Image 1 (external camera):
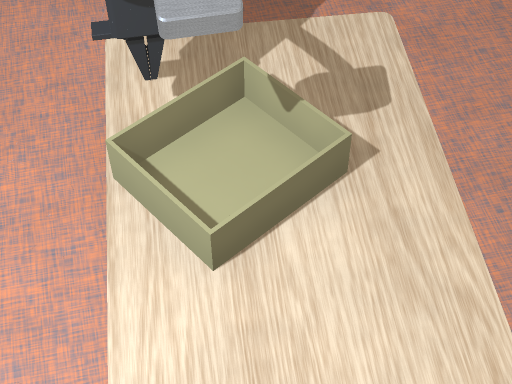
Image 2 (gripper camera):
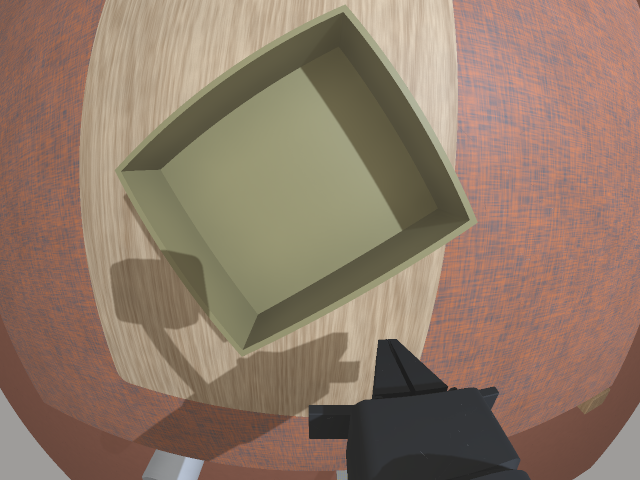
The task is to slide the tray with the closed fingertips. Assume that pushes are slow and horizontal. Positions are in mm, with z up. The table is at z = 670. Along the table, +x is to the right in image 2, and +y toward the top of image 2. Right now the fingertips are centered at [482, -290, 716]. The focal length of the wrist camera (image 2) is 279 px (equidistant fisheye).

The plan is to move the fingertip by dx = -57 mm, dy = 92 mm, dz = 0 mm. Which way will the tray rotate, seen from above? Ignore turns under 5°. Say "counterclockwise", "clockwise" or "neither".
neither
